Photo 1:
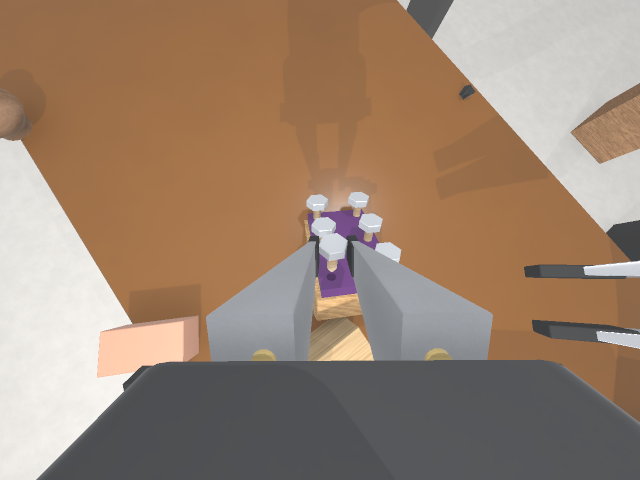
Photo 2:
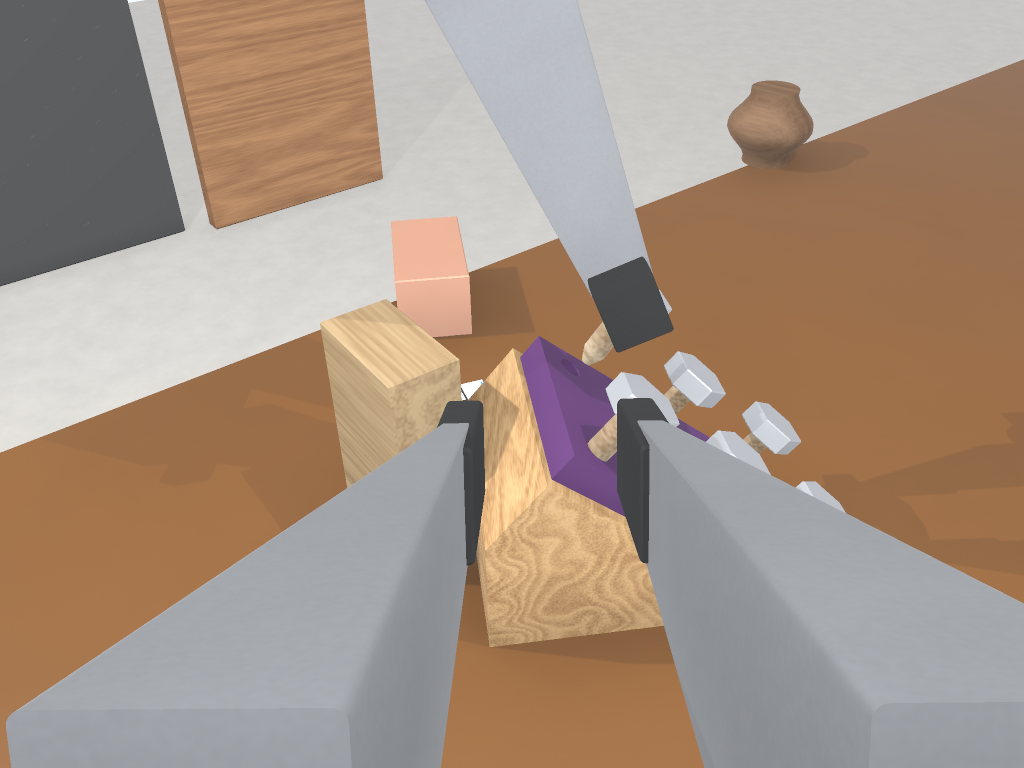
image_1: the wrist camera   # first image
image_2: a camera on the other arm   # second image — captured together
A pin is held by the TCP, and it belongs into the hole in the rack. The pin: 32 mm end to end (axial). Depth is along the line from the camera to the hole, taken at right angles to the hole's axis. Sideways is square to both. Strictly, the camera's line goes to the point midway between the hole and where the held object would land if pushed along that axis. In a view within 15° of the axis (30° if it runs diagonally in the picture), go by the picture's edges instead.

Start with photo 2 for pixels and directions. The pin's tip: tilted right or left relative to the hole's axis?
right
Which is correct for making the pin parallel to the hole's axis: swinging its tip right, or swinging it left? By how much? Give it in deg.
left, 4°
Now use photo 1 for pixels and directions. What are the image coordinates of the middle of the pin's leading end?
[331, 270]
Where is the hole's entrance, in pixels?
[331, 276]
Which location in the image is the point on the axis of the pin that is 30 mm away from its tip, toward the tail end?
[333, 244]
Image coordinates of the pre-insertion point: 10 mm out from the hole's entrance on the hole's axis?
[331, 268]
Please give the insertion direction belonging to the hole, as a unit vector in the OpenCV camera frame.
[-0.02, 0.77, 0.64]
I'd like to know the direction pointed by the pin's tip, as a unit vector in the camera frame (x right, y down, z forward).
[-0.01, 0.72, 0.69]
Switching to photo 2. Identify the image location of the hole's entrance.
[570, 367]
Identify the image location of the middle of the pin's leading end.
[585, 362]
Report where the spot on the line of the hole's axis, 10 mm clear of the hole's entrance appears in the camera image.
[589, 346]
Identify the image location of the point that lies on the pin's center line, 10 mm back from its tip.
[603, 339]
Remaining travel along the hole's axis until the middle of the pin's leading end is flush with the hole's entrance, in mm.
5 mm
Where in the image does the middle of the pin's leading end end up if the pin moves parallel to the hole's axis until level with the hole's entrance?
[576, 371]
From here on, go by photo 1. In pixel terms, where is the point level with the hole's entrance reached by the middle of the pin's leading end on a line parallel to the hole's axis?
[331, 274]
